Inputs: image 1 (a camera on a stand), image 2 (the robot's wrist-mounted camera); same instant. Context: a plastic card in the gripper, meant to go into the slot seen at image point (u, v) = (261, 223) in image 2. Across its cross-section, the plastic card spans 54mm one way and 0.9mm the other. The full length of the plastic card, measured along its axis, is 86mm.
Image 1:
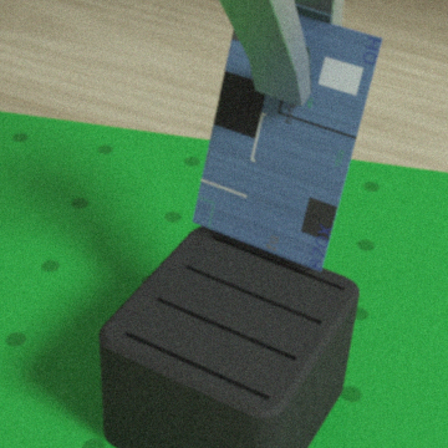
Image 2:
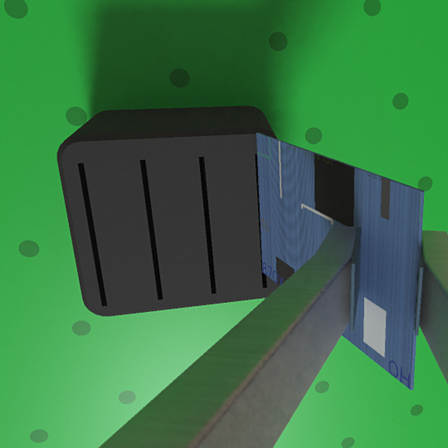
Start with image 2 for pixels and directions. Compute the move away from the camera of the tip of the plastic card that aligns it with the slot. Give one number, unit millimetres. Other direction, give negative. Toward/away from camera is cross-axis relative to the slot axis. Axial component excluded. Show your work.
Image 2: tip at (260, 205), slot at (261, 223)
Image 1: tip at (255, 246), slot at (276, 262)
Let g be the gap along the axis, d the offset away from image 2's camera, and s the offset to the right in image 2
s ≈ 1.3 mm
In image 2 it looks -6.8 mm out along the axis: 0.37 g + 0.93 d - 0.01 s = -6.8
In image 1 it looks 5.1 mm out along the axis: 0.75 g - 0.15 d + 0.65 s = 5.1
Solving: g = 3.9 mm, d = -8.9 mm
So: 8.9
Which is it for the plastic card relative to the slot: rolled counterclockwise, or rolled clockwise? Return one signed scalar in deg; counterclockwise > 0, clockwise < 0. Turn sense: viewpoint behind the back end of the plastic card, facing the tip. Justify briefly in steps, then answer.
Across its tip, its midline runs from (257, 136) to (263, 268)
Matched to the slot, that would run from (256, 136) to (264, 268)
So it's rolled about 1° clockwise
So: -1
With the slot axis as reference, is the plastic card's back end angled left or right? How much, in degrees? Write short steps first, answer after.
Tip at (260, 205)
50 mm back along its center line: (335, 249)
If it were straight, that would be at (275, 262)
The difference has a component of 63.1 px right
At about 3.47 px/mm, that's 63.1 / 3.47 = 18.2 mm
Its back end leans asin(18.2 / 50) = 21° that way, so its tip points left
So: Right, 21°
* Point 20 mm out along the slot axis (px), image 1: (280, 220)
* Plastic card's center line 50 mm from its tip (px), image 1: (285, 117)
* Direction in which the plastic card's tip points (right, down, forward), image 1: [-0.21, 0.93, 0.32]
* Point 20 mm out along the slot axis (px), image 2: (266, 244)
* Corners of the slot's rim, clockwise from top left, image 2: (254, 155), (260, 154), (267, 286), (262, 287)
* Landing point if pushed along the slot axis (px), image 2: (259, 201)
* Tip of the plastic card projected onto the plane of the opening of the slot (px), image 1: (254, 254)
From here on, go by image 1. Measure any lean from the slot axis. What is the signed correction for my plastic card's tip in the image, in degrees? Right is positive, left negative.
8°
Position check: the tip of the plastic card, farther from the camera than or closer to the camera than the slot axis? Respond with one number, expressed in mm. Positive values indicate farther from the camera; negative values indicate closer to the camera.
3.4
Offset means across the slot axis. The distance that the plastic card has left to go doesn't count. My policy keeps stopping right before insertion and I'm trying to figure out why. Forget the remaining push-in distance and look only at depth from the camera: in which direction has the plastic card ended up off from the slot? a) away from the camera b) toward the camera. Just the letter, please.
a
